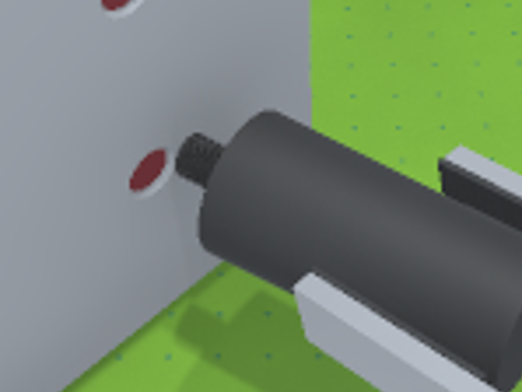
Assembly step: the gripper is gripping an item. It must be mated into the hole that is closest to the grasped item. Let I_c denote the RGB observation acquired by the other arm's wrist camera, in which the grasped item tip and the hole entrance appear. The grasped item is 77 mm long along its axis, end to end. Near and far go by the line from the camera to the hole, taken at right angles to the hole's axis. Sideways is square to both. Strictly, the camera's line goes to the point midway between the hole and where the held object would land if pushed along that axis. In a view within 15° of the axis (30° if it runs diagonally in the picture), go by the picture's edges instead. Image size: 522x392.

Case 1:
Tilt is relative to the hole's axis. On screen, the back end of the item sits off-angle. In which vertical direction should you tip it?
Down
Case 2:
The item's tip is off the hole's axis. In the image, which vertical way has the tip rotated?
Down
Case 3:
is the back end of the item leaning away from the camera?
yes
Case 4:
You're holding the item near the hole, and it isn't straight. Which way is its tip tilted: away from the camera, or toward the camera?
toward
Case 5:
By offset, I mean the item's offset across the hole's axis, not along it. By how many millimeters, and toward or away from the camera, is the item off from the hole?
4 mm away from the camera.
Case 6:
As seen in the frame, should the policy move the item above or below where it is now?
Below
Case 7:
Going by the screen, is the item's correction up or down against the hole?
The correction is down on the screen.
